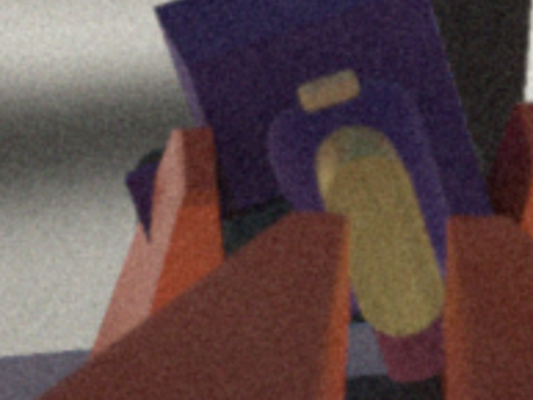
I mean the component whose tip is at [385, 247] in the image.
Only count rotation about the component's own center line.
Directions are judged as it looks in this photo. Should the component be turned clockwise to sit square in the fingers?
Yes

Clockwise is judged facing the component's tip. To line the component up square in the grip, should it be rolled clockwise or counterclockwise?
Clockwise

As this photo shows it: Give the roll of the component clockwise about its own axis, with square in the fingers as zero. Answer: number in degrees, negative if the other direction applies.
-15

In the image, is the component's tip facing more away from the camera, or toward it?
Toward
